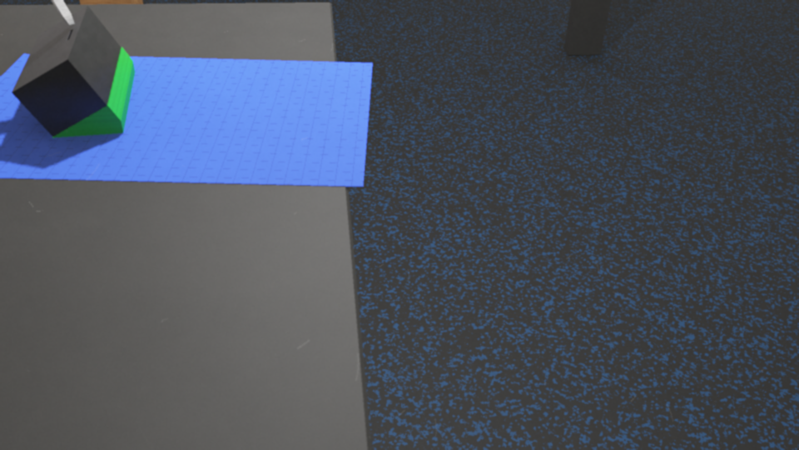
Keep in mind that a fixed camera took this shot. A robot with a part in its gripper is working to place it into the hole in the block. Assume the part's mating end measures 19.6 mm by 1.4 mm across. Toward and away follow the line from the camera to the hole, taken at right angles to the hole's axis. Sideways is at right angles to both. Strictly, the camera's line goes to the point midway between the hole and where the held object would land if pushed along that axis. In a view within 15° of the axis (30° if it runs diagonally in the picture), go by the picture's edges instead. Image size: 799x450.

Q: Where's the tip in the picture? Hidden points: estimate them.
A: (71, 24)
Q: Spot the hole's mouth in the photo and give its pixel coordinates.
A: (69, 34)
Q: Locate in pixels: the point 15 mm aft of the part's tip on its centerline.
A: (60, 6)
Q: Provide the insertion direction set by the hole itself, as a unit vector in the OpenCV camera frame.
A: [0.44, 0.68, 0.59]
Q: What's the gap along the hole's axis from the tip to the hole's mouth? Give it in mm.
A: 2.0 mm
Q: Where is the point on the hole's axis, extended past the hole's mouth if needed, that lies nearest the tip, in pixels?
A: (67, 32)
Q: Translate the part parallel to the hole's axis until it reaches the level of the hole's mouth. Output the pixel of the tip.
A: (73, 26)
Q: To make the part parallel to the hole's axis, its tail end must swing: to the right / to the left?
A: Left
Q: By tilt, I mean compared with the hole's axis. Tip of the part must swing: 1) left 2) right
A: 2
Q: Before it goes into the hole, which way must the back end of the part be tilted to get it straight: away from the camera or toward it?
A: The back end must be tilted 16° toward the camera.
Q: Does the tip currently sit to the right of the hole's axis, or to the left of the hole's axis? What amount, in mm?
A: Right, 6.1 mm
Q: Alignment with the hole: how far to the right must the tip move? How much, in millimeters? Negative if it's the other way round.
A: -6.1
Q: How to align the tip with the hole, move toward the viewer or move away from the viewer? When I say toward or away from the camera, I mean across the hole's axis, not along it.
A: Toward
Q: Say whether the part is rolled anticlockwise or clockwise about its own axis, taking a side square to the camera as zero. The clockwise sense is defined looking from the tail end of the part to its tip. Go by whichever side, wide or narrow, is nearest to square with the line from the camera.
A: Clockwise
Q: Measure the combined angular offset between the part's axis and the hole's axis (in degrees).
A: 18 degrees
